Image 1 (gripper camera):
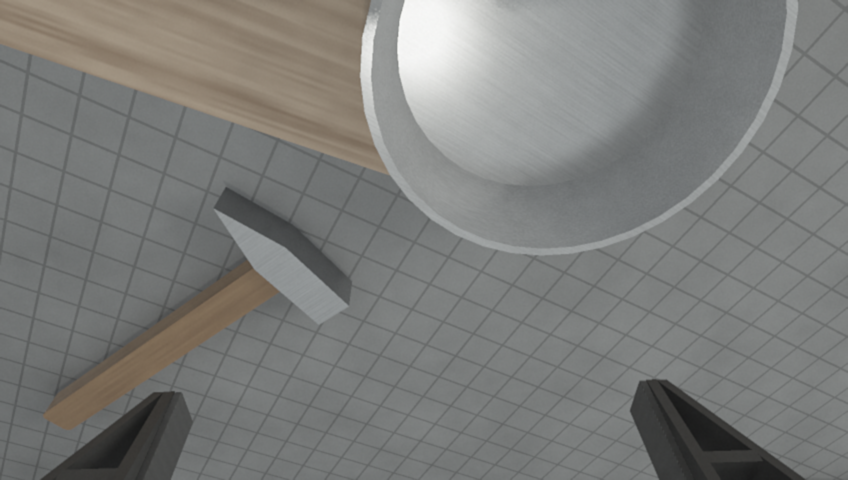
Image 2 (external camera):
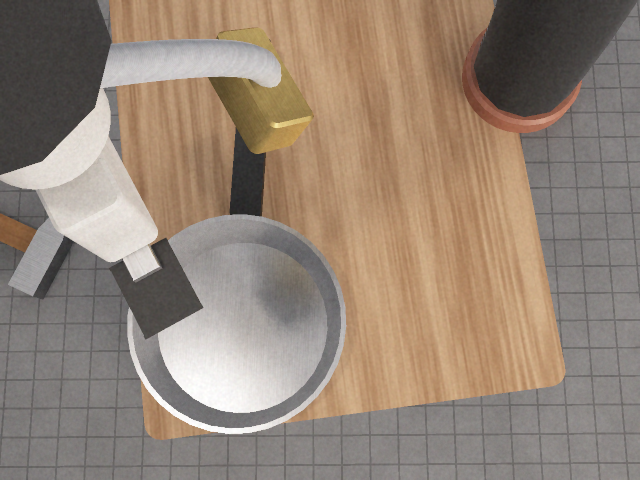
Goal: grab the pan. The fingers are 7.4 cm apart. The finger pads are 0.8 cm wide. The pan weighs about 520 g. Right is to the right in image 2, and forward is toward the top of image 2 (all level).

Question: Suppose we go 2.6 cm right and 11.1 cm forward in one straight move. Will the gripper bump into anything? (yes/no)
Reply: no
